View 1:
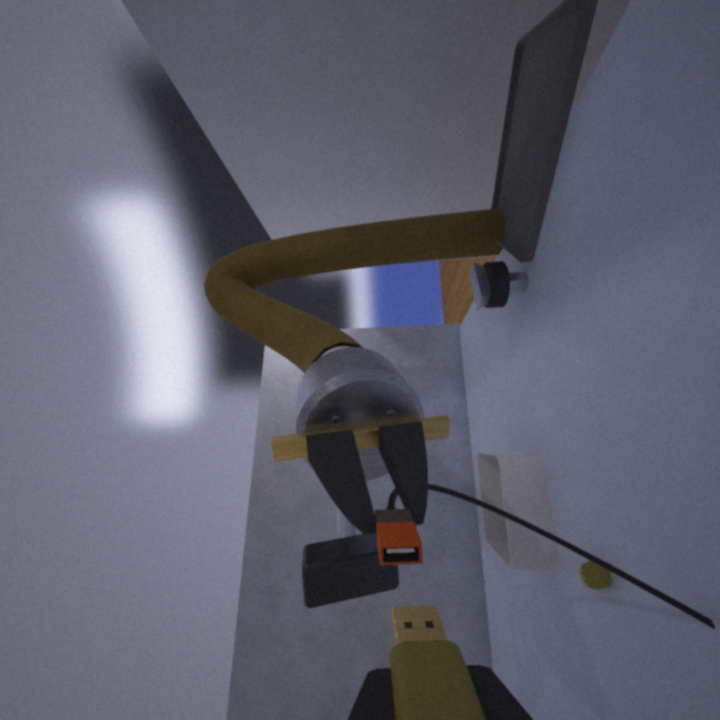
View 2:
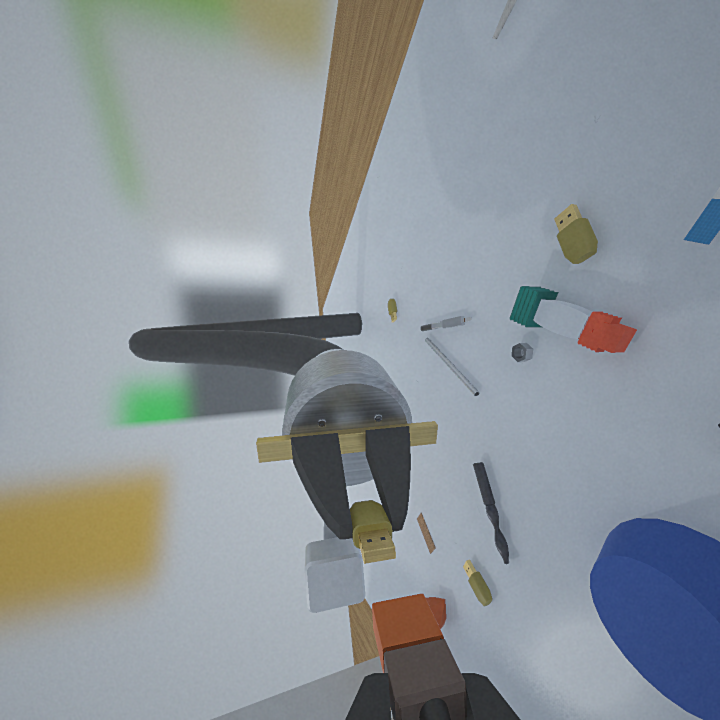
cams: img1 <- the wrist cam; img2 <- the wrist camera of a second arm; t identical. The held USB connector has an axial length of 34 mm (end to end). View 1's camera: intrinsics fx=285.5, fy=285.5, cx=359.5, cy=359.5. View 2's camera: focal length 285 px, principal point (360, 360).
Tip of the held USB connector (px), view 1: (414, 613)
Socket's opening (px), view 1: (401, 554)
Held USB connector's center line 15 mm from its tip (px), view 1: (428, 675)
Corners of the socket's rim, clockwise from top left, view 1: (382, 547), (419, 546), (419, 561), (383, 562)
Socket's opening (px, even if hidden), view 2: (398, 610)
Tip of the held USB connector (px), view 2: (379, 555)
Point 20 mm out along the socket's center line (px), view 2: (381, 561)
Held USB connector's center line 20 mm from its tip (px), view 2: (369, 524)
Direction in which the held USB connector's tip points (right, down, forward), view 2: [0.16, -0.01, -0.99]
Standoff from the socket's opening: 23.1 mm
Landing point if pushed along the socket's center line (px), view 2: (398, 610)
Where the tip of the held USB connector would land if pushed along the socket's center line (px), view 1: (401, 554)

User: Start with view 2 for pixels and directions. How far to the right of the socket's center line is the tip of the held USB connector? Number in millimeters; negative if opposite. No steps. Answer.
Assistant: 0.0
